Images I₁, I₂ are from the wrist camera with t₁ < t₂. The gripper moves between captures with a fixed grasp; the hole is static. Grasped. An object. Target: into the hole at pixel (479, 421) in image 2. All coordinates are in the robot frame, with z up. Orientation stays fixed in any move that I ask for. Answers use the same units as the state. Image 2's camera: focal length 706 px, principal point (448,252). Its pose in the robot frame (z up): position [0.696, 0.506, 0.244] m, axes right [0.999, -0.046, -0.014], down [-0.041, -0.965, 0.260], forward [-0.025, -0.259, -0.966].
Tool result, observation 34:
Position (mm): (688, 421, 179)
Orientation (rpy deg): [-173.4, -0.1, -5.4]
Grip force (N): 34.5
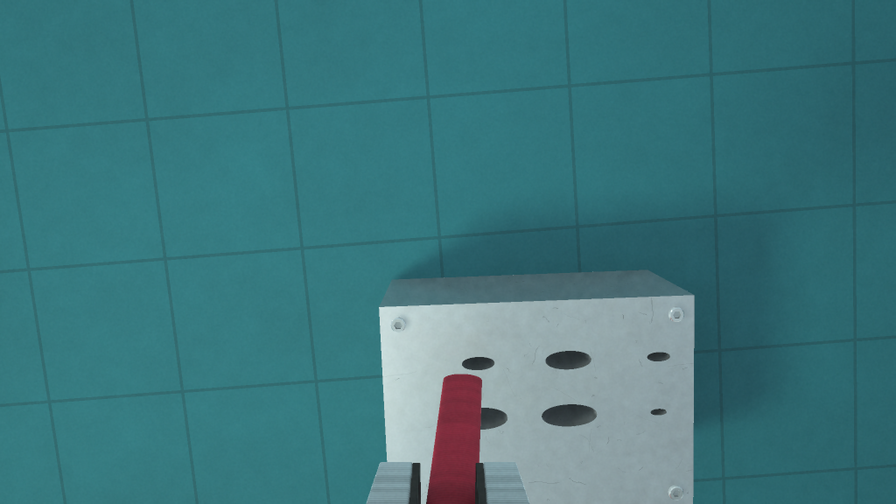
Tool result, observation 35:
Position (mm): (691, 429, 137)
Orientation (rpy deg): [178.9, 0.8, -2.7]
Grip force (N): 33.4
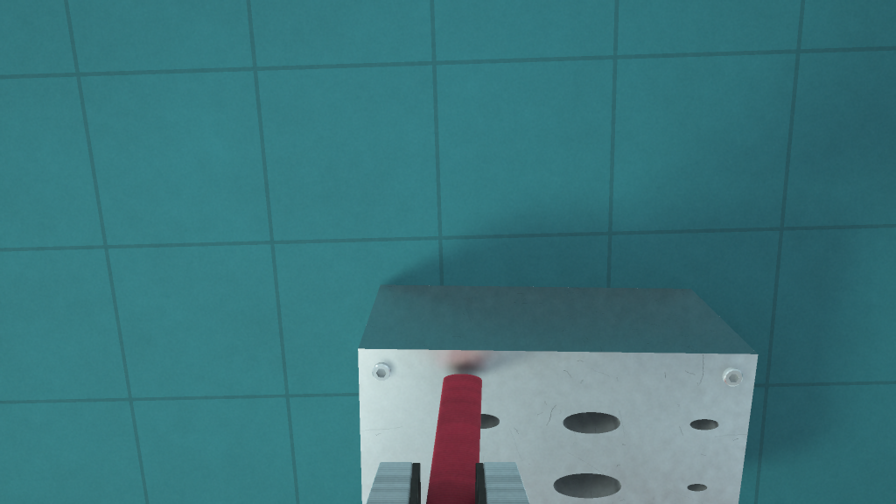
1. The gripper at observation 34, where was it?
(688, 421, 179)
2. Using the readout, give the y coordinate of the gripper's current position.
429 mm
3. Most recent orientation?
[178.9, 0.8, -2.7]
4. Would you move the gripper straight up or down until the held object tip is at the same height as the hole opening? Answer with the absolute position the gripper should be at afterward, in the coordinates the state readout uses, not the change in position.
(691, 429, 134)
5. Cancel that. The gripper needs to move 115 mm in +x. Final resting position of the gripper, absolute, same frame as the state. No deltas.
(806, 429, 137)
